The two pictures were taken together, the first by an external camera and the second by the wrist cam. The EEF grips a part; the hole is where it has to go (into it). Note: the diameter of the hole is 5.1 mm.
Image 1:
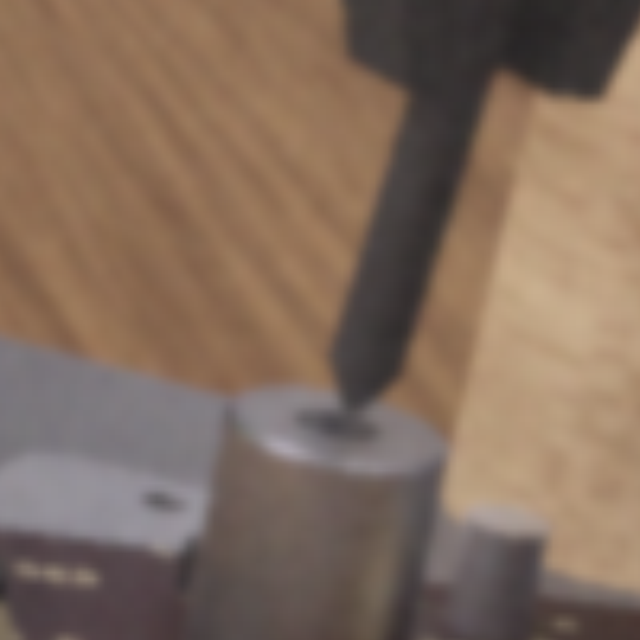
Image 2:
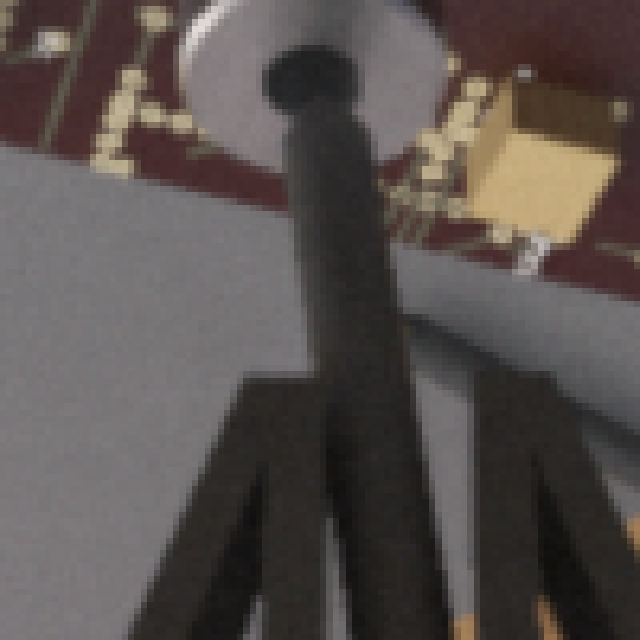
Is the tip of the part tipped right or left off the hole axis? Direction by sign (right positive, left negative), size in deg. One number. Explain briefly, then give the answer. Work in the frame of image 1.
Tip at (351, 409)
10 mm back along its center line: (402, 245)
If it were straight, that would be at (384, 243)
The difference has a component of 18.0 px right
At about 17.75 px/mm, that's 18.0 / 17.75 = 1.0 mm
Its tail end leans asin(1.0 / 10) = 6° that way, so its tip points left
Answer: -6
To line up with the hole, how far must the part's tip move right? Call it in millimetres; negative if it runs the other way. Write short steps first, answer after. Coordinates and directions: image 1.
Tip at (351, 409), hole at (338, 425)
Gap along the axis ≈ 1.1 mm
Pushed straight in, it lands at (347, 427)
Its miss has a component of 9.1 px right
Scale that way ≈ 17.58 px/mm
Offset = 9.1 / 17.58 = 0.5 mm
Answer: -0.5
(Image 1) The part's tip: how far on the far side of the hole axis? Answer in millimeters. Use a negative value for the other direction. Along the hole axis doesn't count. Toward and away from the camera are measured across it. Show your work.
Image 1: tip at (351, 409), hole at (338, 425)
Image 2: tip at (320, 105), hole at (313, 84)
Let g be the gap along the axis, d the offset away from image 1's camera, and s the offset to the right in image 1
s ≈ 0.5 mm
In image 1 it looks 1.0 mm out along the axis: 0.95 g + 0.3 d = 1.0
In image 2 it looks 1.0 mm out along the axis: 0.67 g - 0.64 d + 0.38 s = 1.0
Solving: g = 1.1 mm, d = -0.1 mm
Answer: -0.1
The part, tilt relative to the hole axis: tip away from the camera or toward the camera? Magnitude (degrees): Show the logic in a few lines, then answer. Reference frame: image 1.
Tip at (351, 409)
10 mm back along its center line: (402, 245)
If it were straight, that would be at (384, 243)
The difference has a component of 2.7 px away from the camera
At about 4.69 px/mm, that's 2.7 / 4.69 = 0.6 mm
Its tail end leans asin(0.6 / 10) = 3° that way, so its tip points toward the camera
Answer: Toward, 3°
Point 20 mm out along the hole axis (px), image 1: (405, 90)
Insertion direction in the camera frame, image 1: [-0.17, 0.95, 0.27]
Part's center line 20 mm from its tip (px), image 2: (369, 421)
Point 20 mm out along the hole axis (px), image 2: (307, 397)
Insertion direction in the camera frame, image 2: [-0.02, -0.79, 0.61]
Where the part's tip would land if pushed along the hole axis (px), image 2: (321, 90)
